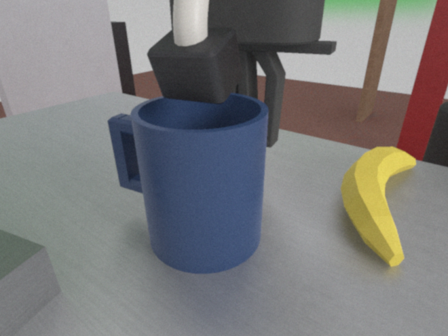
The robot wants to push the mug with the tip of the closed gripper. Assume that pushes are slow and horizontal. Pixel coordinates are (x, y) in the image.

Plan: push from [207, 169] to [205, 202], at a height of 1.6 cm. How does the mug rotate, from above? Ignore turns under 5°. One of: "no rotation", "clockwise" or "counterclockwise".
clockwise
